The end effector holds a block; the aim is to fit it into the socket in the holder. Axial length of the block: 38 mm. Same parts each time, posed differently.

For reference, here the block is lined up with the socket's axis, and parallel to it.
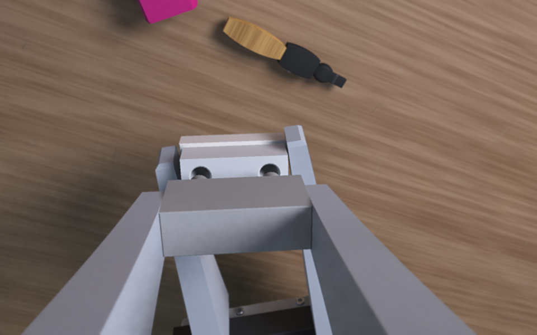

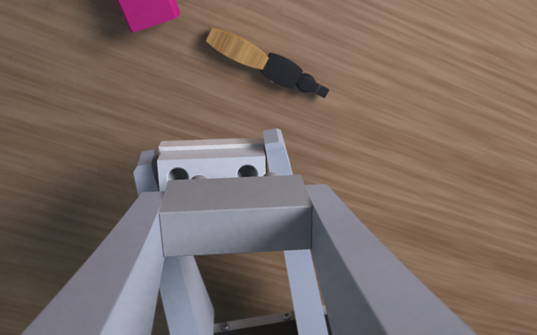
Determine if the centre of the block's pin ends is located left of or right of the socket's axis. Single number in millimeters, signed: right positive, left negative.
8
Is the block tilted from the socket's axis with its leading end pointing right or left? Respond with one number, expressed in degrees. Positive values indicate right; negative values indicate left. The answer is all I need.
-1
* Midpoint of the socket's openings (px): (212, 176)

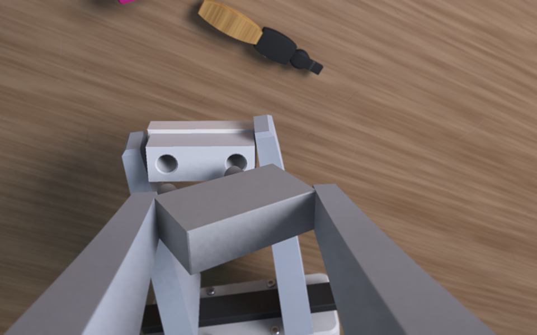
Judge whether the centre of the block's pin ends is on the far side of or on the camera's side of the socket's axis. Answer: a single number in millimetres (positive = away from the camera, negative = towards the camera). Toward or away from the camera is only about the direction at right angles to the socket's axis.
2
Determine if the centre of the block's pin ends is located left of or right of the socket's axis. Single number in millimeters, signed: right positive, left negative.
0
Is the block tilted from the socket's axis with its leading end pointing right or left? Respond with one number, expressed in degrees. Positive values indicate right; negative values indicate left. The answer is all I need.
-28
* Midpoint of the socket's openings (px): (201, 164)

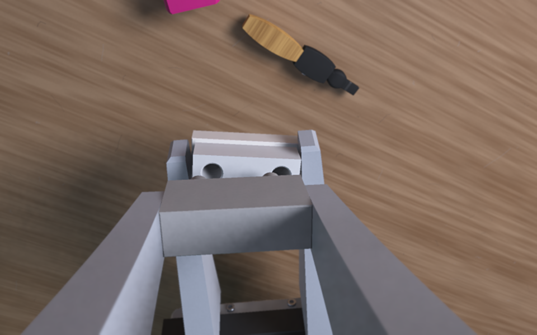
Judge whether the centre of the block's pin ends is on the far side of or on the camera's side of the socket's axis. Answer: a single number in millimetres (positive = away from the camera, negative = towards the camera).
0
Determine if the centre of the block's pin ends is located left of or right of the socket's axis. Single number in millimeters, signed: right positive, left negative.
-5
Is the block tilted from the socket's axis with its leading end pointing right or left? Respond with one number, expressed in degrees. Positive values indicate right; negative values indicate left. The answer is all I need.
-1
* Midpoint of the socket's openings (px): (246, 174)

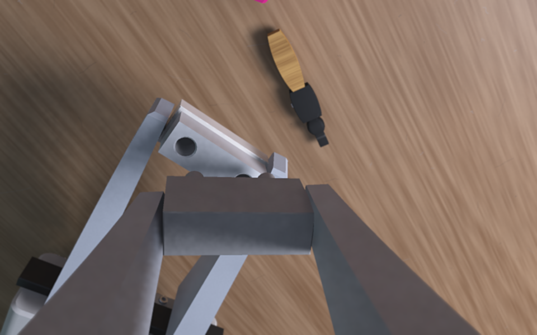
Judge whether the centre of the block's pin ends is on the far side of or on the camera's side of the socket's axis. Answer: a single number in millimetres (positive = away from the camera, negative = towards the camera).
3
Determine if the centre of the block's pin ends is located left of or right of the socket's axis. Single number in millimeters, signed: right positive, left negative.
5
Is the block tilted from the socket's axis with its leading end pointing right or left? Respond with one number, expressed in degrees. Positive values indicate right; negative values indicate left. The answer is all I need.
-2
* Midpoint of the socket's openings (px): (214, 165)

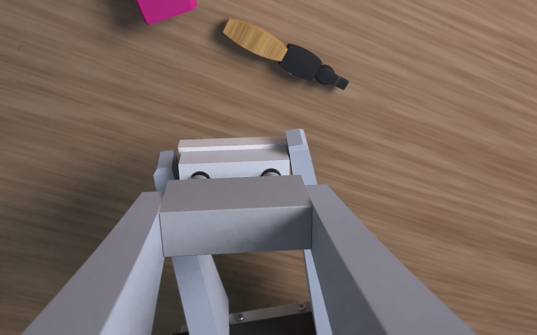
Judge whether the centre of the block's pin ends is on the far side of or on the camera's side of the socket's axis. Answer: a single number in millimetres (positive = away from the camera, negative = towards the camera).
0
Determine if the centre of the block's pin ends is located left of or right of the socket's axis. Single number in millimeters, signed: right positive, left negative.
0
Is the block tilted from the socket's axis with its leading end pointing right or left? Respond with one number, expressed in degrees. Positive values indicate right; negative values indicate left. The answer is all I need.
0
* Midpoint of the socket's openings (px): (235, 180)

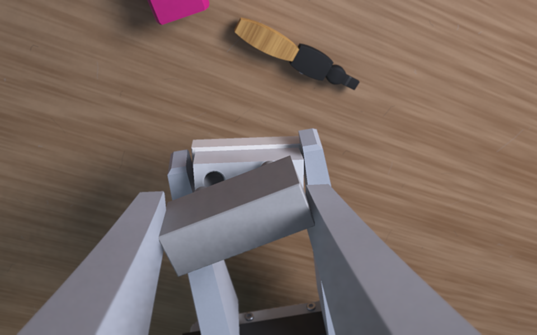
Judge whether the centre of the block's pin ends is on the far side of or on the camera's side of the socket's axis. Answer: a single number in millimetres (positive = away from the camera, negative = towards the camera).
0
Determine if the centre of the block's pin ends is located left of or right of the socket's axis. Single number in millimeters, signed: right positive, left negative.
-5
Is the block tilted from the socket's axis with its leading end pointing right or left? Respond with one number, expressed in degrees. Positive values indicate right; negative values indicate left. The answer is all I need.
1
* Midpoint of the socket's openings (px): (249, 180)

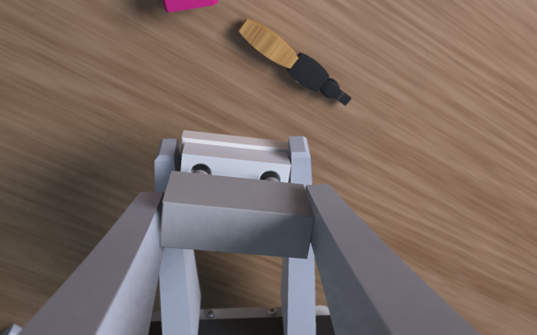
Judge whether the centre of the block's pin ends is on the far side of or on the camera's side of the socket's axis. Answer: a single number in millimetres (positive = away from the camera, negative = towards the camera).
0
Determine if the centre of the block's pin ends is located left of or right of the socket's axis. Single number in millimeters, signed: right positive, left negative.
0
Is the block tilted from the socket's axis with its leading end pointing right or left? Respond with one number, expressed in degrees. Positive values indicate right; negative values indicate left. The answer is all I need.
0
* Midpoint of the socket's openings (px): (235, 177)
